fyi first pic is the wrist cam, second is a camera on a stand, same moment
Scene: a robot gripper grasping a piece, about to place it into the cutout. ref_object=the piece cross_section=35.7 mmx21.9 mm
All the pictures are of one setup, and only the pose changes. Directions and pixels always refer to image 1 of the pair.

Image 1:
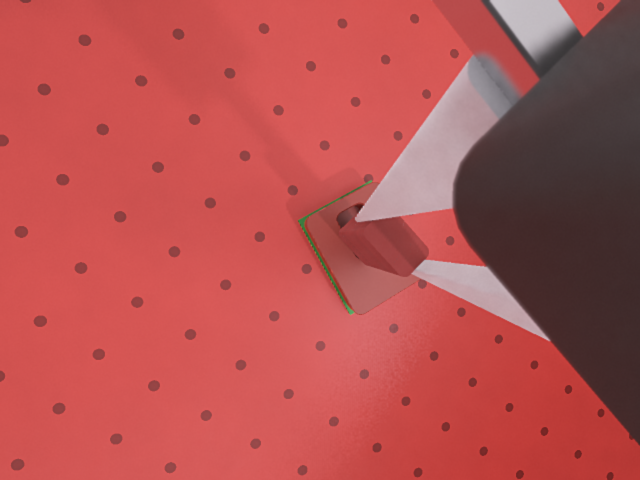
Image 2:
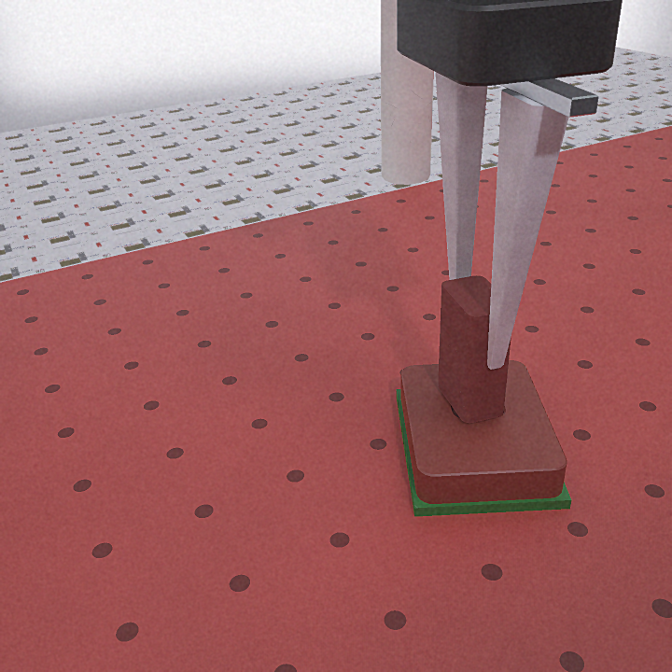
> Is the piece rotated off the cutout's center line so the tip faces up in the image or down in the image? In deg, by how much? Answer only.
0°

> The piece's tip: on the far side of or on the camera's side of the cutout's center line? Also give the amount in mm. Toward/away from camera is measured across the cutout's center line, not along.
far side, 0.3 mm

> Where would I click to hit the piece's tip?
(362, 240)

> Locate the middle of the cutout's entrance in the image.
(360, 230)

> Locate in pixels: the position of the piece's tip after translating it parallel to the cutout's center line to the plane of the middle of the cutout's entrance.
(361, 240)

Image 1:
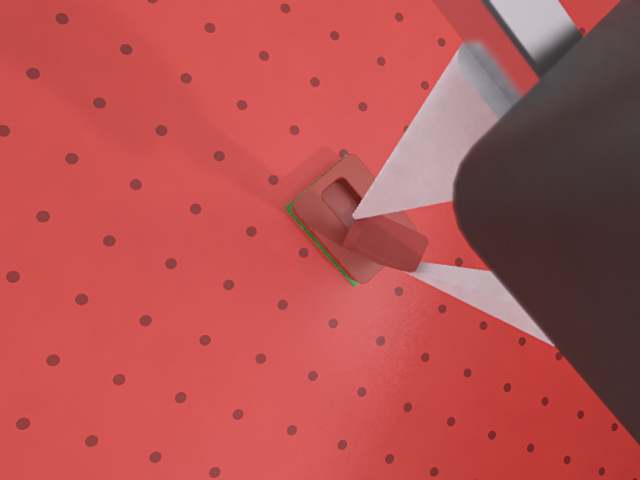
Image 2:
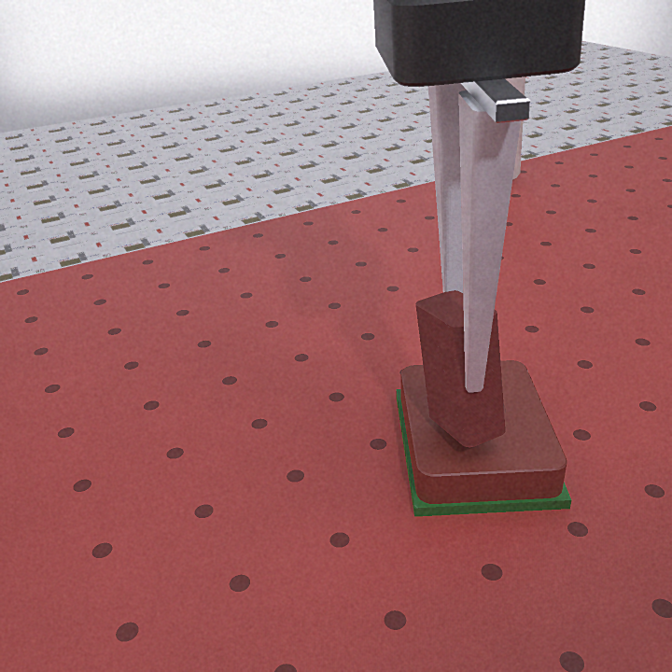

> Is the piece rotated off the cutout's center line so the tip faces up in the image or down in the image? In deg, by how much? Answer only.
down, 3°

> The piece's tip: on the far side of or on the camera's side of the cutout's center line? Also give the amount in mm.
far side, 6.9 mm

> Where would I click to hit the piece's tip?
(368, 243)

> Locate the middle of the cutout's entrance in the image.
(346, 203)

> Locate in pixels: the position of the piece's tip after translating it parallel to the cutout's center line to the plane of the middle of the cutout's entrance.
(364, 243)

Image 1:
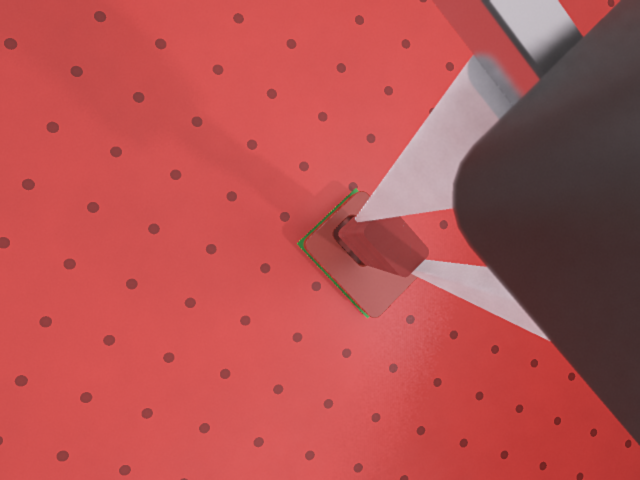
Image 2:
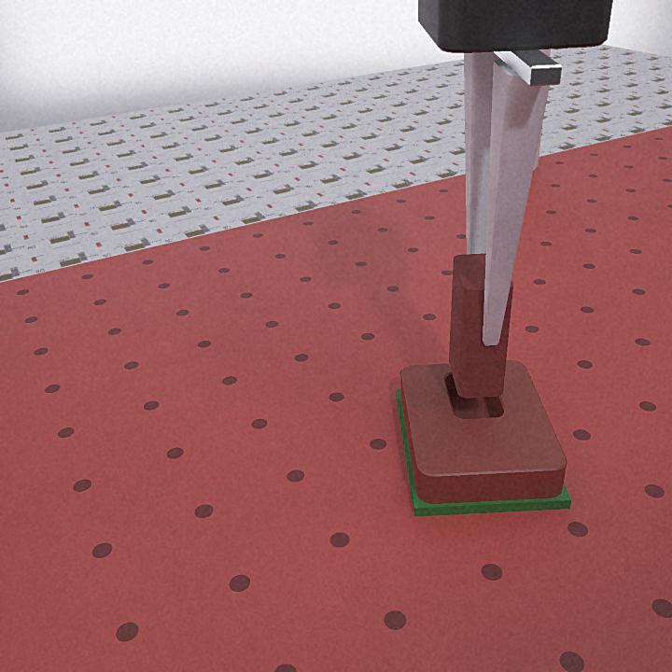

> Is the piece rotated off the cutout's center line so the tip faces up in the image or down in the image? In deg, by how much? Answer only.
0°

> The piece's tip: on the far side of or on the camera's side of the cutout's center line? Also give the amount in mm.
0.0 mm

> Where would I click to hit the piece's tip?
(362, 240)

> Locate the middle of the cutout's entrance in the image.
(357, 240)

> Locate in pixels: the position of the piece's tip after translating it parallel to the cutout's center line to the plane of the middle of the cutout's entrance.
(357, 240)
